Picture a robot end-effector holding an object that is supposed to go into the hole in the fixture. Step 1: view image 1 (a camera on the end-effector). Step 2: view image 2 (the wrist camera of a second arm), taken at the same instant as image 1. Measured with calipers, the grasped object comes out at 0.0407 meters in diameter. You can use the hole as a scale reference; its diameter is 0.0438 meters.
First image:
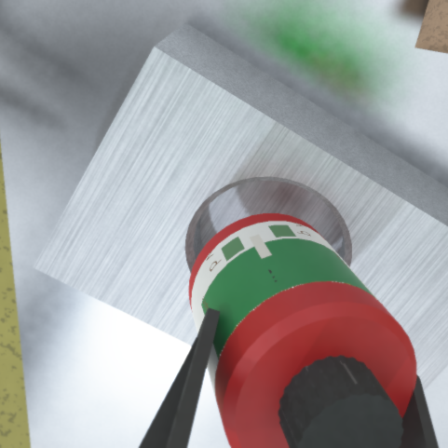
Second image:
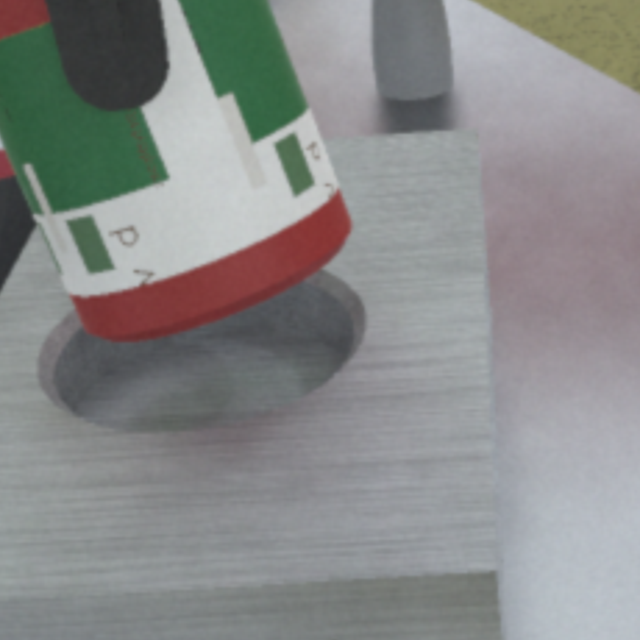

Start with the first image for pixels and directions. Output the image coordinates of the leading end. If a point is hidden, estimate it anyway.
(262, 279)

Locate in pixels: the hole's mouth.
(268, 253)

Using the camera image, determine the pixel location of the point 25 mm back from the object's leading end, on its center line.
(287, 326)

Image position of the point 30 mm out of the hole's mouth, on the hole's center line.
(259, 317)

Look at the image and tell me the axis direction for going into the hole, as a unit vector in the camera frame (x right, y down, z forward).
[0.00, -0.38, 0.92]

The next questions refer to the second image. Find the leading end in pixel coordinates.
(224, 285)

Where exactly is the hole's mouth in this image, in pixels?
(203, 335)

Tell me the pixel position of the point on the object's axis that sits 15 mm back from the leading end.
(185, 189)

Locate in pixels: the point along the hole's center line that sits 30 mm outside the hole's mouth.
(168, 148)

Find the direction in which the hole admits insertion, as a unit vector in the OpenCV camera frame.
[0.07, 0.87, 0.49]

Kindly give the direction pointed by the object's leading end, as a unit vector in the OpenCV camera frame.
[0.33, 0.91, 0.26]

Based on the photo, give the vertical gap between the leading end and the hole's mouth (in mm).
7.6

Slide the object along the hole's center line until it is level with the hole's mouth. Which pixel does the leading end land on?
(232, 330)

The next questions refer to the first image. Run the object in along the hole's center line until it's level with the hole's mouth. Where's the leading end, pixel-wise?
(264, 265)

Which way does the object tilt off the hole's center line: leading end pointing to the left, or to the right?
left

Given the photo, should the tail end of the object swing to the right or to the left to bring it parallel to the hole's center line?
left

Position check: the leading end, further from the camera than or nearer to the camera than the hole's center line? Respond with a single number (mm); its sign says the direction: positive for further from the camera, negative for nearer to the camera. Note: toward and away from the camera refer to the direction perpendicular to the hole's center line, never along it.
4.2

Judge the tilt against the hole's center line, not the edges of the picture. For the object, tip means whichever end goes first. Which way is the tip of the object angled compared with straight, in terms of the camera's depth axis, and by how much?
Away from the camera, 9°

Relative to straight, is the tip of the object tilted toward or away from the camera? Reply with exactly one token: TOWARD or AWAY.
AWAY

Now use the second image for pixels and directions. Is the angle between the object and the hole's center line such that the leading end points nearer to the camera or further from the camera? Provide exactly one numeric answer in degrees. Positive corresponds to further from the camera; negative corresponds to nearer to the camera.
-16

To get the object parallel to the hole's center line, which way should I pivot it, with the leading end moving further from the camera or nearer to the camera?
further
